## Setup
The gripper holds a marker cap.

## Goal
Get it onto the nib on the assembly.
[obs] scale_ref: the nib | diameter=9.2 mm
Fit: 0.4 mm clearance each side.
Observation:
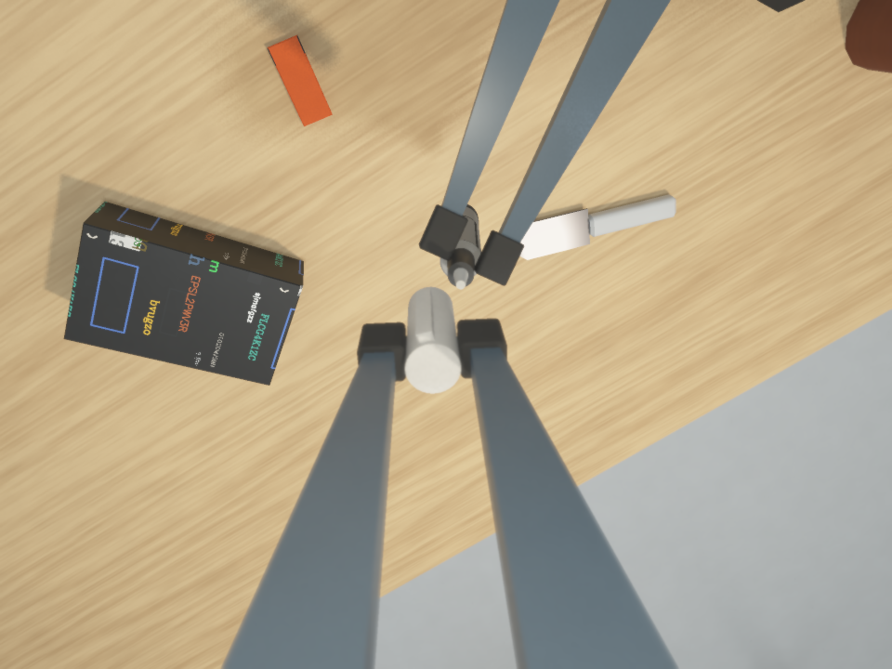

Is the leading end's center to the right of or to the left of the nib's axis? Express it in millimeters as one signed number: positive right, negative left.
-8
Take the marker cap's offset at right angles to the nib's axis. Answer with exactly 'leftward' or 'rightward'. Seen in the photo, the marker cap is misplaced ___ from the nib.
leftward
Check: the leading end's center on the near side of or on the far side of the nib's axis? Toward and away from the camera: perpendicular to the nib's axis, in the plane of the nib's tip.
far side
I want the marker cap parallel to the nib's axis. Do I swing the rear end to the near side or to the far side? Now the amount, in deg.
0°
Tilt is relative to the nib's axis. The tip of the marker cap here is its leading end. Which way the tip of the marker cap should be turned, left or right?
It should be turned to the right.
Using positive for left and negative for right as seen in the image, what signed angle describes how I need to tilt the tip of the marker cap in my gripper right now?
-4°
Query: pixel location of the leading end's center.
(430, 307)
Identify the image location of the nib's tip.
(460, 285)
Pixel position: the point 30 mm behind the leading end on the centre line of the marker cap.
(432, 354)
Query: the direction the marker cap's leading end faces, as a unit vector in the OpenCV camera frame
[-0.04, -0.41, 0.91]
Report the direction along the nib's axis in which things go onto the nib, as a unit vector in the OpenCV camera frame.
[0.02, -0.42, 0.91]
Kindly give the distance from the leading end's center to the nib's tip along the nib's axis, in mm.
11 mm
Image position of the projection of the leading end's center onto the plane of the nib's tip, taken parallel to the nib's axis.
(432, 294)
